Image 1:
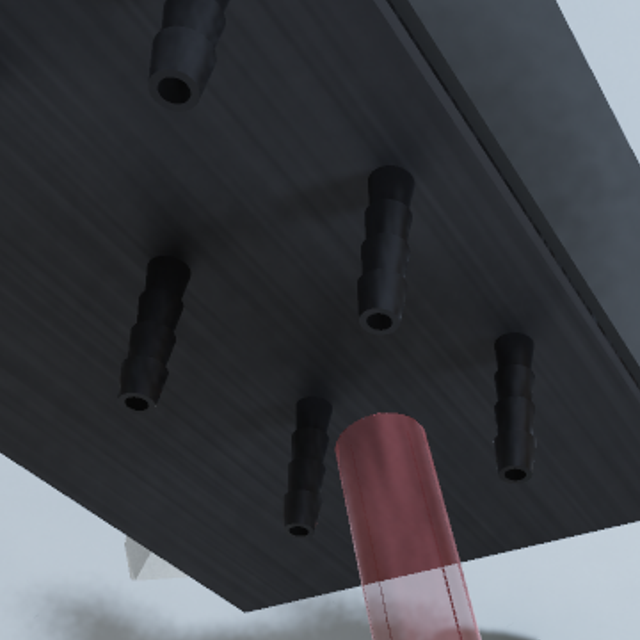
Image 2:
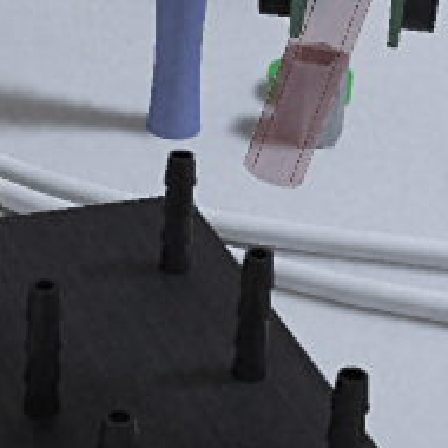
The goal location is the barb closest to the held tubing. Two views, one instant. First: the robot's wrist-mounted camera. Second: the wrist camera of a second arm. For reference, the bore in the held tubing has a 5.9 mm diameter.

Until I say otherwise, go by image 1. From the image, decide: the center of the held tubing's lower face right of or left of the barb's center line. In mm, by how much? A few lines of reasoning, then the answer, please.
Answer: Leading end at (380, 442), barb at (379, 321)
Gap along the axis ≈ 14.6 mm
Pushed straight on, it lands at (389, 329)
Its miss has a component of 10.5 px right
Scale that way ≈ 9.43 px/mm
Offset = 10.5 / 9.43 = 1.1 mm
=> Right, 1.1 mm
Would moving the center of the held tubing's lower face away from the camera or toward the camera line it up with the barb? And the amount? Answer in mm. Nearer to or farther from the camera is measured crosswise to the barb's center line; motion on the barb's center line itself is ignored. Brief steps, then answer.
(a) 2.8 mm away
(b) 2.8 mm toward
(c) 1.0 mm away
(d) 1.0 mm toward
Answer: Image 1: leading end at (380, 442), barb at (379, 321)
Image 2: leading end at (272, 173), barb at (259, 254)
Let g be the gap along the axis, d the offset away from image 1's camera, and s the offset to the right in image 1
s ≈ 1.1 mm
In image 1 it looks 11.8 mm out along the axis: 0.76 g + 0.65 d = 11.8
In image 2 it looks 12.0 mm out along the axis: 0.86 g - 0.5 d - 0.08 s = 12.0
Solving: g = 14.7 mm, d = 1.0 mm
=> d
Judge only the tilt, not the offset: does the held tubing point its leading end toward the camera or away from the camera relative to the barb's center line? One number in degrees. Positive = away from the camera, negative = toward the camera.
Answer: 8
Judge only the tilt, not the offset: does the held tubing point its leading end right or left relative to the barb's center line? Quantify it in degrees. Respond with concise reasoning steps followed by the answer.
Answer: Leading end at (380, 442)
20 mm back along its center line: (420, 612)
If it were straight, that would be at (365, 629)
The difference has a component of 52.6 px right
At about 11.4 px/mm, that's 52.6 / 11.4 = 4.6 mm
Its rear end leans asin(4.6 / 20) = 13° that way, so its leading end points left
=> Left, 13°
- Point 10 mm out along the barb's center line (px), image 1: (372, 397)
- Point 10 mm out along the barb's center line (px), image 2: (264, 196)
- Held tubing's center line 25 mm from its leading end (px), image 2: (330, 19)
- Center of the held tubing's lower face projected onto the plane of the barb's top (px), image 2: (264, 259)
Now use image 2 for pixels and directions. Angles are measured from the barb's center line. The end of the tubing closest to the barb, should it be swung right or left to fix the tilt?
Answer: It should be swung right.
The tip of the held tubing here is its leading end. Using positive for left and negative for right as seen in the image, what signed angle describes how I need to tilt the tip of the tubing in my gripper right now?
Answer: -14°
